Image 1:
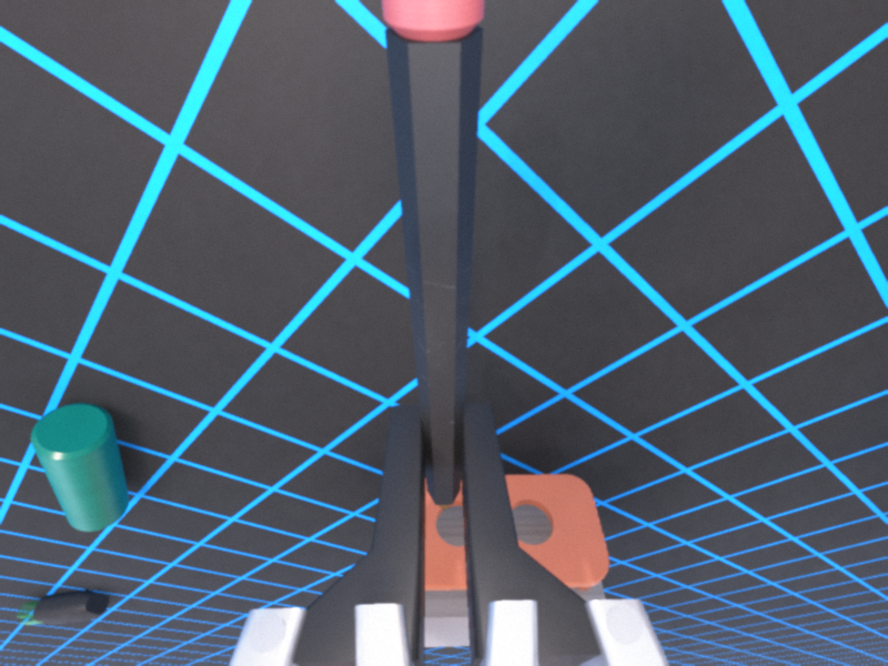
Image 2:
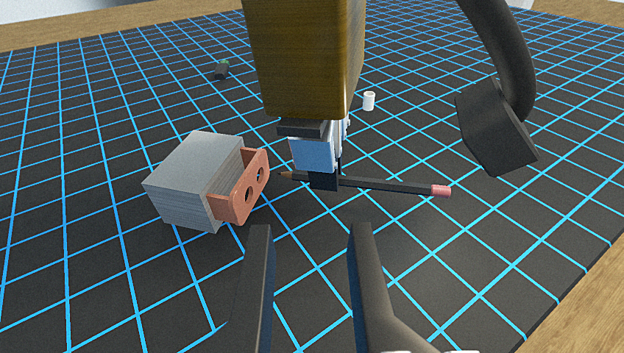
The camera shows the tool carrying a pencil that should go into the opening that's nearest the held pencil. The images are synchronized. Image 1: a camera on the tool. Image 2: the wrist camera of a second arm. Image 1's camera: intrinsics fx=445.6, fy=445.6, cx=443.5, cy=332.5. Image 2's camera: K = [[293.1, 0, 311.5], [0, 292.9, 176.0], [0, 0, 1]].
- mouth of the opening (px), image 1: (458, 522)
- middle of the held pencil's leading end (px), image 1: (444, 509)
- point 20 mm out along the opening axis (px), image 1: (460, 492)
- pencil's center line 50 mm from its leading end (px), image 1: (442, 412)
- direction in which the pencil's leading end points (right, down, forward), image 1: [0.01, 0.66, 0.75]
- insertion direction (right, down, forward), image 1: [0.00, 0.70, 0.71]
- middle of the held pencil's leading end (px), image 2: (277, 173)
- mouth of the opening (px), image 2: (260, 175)
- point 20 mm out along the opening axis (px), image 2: (284, 179)
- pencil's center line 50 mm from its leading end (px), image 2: (341, 180)
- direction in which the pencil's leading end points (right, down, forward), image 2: [-0.97, -0.11, 0.24]
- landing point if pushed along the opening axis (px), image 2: (262, 170)
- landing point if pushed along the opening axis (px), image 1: (443, 526)
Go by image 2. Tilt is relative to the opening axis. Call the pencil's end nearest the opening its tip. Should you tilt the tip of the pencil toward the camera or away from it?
toward
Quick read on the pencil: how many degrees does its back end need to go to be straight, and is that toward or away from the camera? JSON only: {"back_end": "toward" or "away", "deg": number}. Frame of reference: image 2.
{"back_end": "away", "deg": 1.6}
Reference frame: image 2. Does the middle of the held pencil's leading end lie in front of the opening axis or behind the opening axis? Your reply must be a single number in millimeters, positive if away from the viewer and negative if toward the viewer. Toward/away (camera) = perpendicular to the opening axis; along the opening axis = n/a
2.2
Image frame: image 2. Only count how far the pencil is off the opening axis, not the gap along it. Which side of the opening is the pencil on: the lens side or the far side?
the far side
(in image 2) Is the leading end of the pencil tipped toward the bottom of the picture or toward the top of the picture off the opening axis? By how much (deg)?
down, 2.7°
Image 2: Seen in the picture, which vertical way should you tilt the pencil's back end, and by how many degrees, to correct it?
Down, 2.7°
